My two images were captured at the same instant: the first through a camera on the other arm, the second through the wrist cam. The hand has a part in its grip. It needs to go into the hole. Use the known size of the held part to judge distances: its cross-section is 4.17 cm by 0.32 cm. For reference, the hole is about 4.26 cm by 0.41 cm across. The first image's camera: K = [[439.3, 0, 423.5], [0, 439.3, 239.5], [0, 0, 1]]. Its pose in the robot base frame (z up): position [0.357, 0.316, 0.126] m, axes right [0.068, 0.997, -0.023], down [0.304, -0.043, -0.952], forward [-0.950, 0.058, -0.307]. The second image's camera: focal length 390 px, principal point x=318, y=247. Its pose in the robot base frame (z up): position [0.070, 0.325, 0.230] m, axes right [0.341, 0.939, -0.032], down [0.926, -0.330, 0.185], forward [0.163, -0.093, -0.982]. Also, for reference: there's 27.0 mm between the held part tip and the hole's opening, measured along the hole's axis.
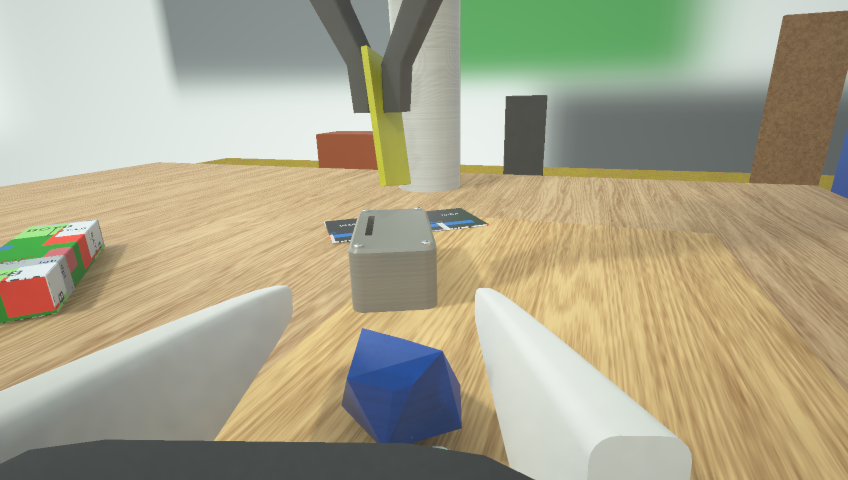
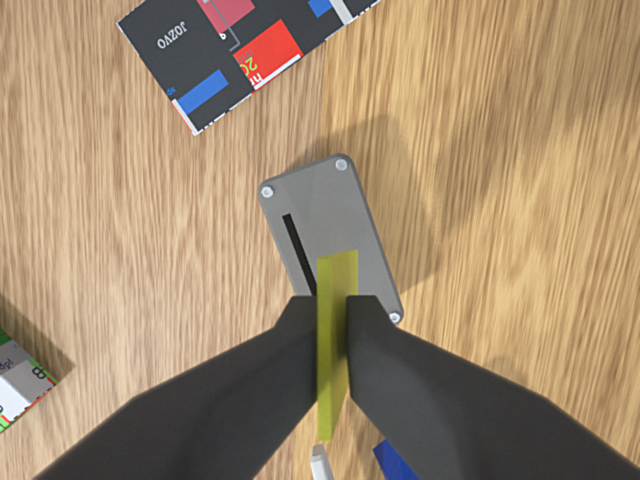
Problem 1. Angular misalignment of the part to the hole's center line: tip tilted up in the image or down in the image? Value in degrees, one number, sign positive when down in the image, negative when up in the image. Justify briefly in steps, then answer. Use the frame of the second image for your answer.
Tip at x=354, y=302
50 mm back along its center line: x=335, y=331
If it were straight, that would be at x=364, y=361
The difference has a component of 27.8 px up in the image
At about 3.47 px/mm, that's 27.8 / 3.47 = 8.0 mm
Its rear end leans asin(8.0 / 50) = 9° that way, so its tip points down in the image
Final answer: +9
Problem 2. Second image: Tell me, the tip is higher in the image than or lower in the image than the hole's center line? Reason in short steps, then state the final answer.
Tip at x=354, y=302, hole at x=302, y=258
Gap along the axis ≈ 27.0 mm
Pushed straight in, it lands at x=350, y=283
Its miss has a component of 24.8 px down in the image
Scale that way ≈ 2.11 px/mm
Offset = 24.8 / 2.11 = 11.8 mm
Final answer: Lower
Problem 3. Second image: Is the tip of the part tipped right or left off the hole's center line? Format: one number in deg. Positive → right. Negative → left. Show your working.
Tip at x=354, y=302
50 mm back along its center line: x=335, y=331
If it were straight, that would be at x=364, y=361
The difference has a component of 29.4 px left
At about 3.72 px/mm, that's 29.4 / 3.72 = 7.9 mm
Its rear end leans asin(7.9 / 50) = 9° that way, so its tip points right
Final answer: +9
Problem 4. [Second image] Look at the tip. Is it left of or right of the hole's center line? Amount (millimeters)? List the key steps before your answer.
Tip at x=354, y=302, hole at x=302, y=258
Gap along the axis ≈ 27.0 mm
Pushed straight in, it lands at x=350, y=283
Its miss has a component of 48.6 px right
Scale that way ≈ 2.17 px/mm
Offset = 48.6 / 2.17 = 22.4 mm
Final answer: 22.4 mm right
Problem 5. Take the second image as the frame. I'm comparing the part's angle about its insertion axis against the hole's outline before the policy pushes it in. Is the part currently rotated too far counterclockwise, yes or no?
No.
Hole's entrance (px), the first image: x=370, y=224
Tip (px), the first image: x=397, y=185
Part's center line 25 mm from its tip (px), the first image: x=390, y=138
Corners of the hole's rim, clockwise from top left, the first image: x=368, y=216, x=374, y=215, x=372, y=235, x=364, y=235
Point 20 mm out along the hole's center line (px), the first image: x=368, y=192
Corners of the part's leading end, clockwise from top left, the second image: x=350, y=249, x=358, y=249, x=358, y=354, x=350, y=354
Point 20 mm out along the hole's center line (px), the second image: x=298, y=268
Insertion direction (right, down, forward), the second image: [0.03, -0.19, 0.98]
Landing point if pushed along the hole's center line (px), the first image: x=399, y=232
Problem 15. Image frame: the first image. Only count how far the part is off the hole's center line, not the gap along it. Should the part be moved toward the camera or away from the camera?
away from the camera
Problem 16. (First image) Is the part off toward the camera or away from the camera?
toward the camera
